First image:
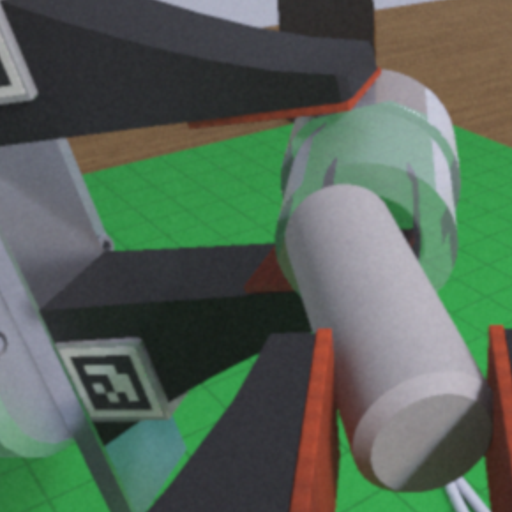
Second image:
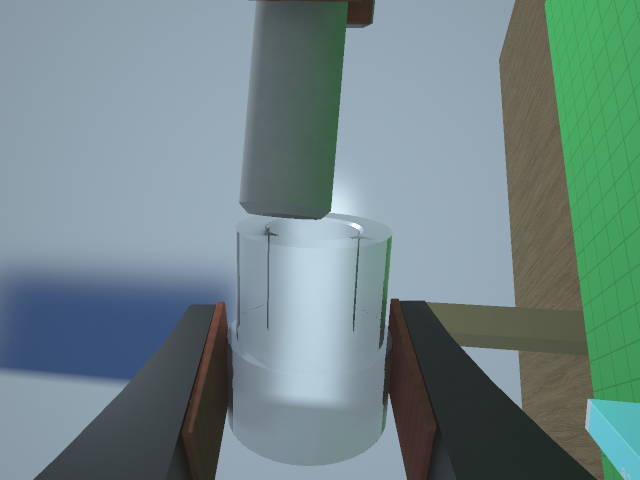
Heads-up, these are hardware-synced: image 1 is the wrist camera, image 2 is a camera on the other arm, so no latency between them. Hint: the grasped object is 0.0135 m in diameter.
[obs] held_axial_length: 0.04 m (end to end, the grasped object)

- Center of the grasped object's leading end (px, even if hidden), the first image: [337, 228]
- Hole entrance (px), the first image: [367, 245]
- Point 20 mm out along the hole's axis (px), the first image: [360, 338]
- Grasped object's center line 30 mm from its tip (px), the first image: [402, 375]
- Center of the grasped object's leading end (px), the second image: [284, 216]
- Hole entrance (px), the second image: [314, 227]
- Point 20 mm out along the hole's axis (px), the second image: [319, 91]
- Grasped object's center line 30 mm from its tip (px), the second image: [301, 13]
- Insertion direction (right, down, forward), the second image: [-0.04, 0.97, 0.26]
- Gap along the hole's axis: 2 mm
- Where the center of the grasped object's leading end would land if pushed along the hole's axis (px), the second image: [284, 230]
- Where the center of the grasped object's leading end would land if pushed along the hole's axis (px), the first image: [338, 220]
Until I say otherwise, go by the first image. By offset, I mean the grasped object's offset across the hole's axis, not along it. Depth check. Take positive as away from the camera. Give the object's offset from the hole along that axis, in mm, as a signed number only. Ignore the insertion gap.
-3
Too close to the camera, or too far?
Too close.
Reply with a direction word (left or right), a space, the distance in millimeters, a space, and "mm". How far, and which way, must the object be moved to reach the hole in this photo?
right 4 mm
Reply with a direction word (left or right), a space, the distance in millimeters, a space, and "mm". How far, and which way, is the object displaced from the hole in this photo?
left 4 mm
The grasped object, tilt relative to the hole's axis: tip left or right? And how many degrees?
Left, 15°
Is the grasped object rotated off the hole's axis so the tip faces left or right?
Left
